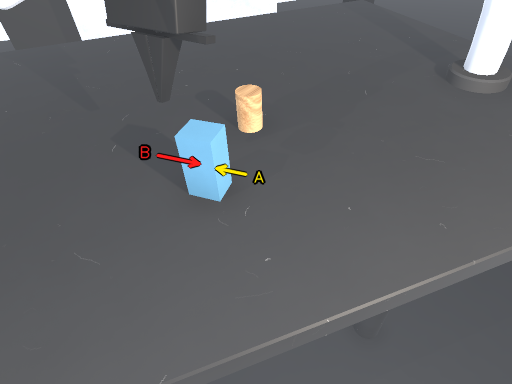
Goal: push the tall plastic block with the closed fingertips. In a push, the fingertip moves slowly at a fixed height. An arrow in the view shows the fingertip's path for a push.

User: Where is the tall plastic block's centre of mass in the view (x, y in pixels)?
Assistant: (205, 161)
